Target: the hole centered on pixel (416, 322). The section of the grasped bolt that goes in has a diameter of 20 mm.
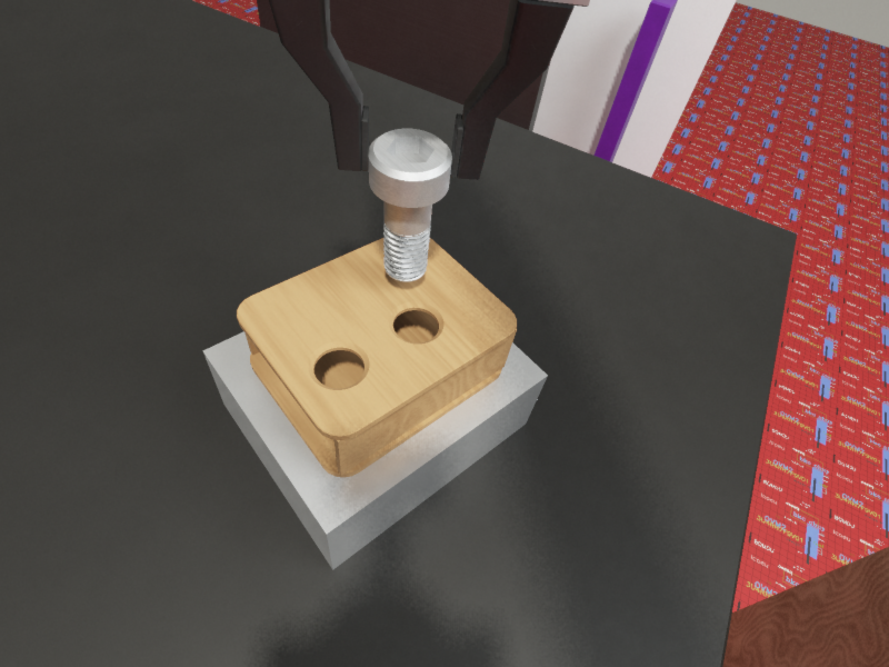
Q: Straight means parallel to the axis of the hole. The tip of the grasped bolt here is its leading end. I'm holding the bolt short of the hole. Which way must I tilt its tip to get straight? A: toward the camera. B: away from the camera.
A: A

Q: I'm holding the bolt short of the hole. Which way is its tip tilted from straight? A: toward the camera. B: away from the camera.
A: B

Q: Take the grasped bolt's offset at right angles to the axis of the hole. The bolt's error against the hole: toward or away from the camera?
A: Away

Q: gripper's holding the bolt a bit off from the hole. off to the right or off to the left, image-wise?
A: to the left

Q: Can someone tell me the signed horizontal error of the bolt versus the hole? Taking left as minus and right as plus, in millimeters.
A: -7.1 mm

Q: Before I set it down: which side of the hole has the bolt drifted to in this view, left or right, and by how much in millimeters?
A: Left, 7.1 millimeters
